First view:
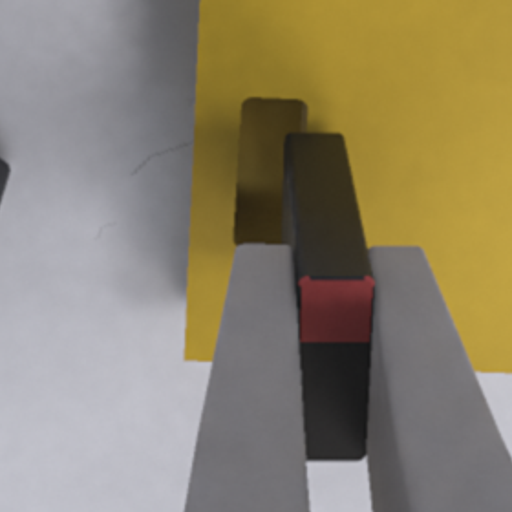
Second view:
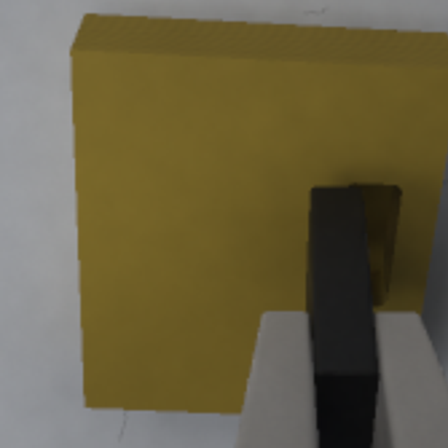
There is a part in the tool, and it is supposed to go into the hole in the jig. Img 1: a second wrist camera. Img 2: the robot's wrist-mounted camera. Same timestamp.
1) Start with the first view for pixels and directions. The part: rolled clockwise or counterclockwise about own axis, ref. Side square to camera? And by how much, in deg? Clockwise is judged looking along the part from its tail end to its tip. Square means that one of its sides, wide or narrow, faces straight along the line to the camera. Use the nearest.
8° clockwise
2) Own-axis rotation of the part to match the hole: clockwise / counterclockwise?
Clockwise
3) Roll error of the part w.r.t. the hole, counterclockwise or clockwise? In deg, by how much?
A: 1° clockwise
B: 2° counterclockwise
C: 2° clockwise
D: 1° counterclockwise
B
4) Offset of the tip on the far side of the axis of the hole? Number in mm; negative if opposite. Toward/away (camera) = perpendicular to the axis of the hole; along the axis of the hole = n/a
3
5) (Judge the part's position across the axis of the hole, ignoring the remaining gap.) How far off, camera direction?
3 mm too far from the camera.
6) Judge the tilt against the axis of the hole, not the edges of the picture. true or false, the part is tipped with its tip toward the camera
false
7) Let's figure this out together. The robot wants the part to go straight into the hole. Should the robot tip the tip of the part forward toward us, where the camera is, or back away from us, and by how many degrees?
Forward toward us, 6 degrees.
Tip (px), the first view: [311, 210]
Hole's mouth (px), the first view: [269, 175]
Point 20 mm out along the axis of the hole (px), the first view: [273, 281]
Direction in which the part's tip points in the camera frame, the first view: [-0.03, -0.31, 0.95]
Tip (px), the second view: [333, 242]
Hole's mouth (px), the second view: [366, 247]
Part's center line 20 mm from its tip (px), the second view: [338, 355]
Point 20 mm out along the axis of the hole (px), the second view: [379, 344]
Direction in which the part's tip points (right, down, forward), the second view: [0.01, -0.56, 0.83]
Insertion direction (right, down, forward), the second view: [0.00, -0.47, 0.88]
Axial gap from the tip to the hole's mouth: 3 mm
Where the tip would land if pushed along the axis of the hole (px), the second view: [332, 230]
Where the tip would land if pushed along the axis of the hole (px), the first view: [310, 196]
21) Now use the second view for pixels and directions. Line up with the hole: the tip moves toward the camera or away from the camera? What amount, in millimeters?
4 mm away
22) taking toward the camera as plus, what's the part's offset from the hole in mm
+4 mm
